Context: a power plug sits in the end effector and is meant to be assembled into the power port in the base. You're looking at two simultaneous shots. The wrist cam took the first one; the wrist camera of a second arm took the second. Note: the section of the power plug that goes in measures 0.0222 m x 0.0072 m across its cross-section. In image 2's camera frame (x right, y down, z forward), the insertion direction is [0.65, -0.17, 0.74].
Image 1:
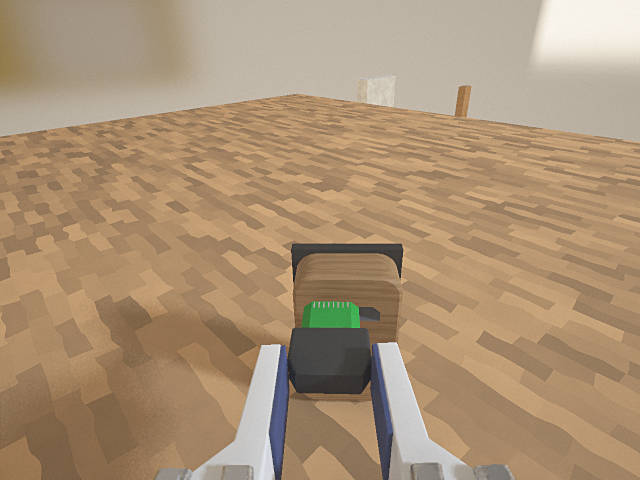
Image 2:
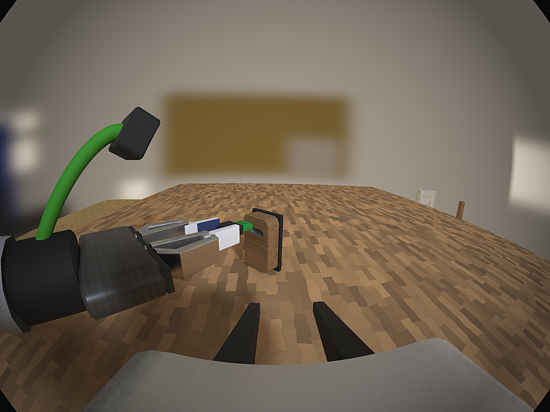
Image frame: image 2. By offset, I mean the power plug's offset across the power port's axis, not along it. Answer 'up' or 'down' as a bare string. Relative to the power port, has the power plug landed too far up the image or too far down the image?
up

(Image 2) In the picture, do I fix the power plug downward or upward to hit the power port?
Fix it downward in the picture.

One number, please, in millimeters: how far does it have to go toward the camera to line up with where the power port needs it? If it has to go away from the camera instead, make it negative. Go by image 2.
+4.6 mm

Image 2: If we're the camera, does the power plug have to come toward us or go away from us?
toward us
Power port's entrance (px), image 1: (354, 313)
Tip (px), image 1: (331, 308)
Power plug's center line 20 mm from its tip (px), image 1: (330, 343)
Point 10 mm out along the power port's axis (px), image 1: (354, 329)
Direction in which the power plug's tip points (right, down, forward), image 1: [0.05, -0.48, 0.87]
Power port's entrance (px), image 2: (256, 231)
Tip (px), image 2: (246, 223)
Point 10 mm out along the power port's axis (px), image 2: (251, 233)
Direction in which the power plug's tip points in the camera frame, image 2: [0.66, -0.16, 0.73]
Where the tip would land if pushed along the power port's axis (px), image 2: (251, 222)
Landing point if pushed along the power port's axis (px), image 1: (331, 296)
